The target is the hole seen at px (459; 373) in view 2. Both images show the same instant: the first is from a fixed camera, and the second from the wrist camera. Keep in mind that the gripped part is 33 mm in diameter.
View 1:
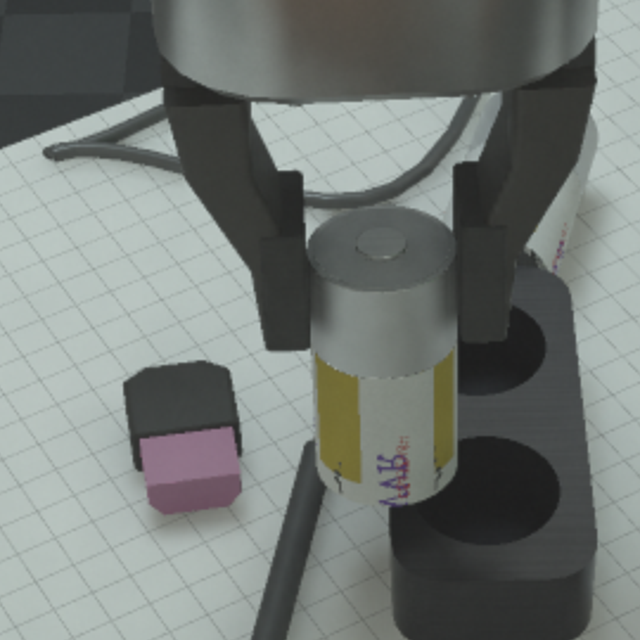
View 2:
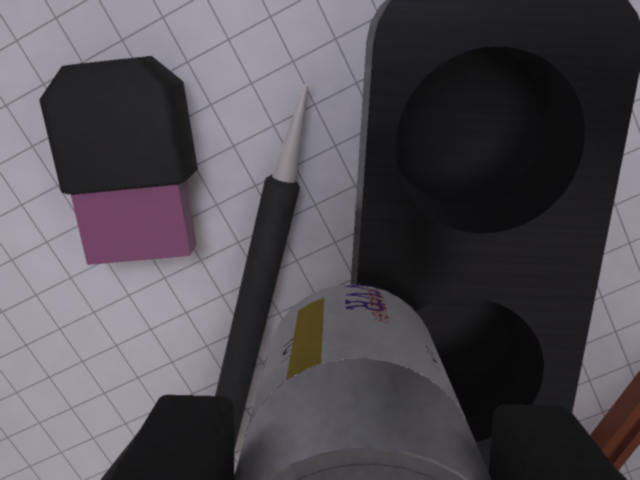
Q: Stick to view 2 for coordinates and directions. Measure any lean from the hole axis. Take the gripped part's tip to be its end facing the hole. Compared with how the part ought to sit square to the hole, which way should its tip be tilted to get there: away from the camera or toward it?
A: Toward it
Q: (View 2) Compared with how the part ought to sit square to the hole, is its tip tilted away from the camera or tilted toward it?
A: Away from the camera
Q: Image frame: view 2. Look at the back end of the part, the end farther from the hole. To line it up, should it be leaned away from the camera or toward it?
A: Away
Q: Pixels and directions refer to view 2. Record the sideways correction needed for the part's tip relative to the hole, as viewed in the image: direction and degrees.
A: Right, 2°
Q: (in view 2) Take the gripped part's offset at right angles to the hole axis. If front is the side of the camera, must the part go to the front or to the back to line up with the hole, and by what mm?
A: To the back, 10.3 mm.
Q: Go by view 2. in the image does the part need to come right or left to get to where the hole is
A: right
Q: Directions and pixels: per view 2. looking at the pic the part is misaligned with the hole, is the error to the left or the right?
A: to the left
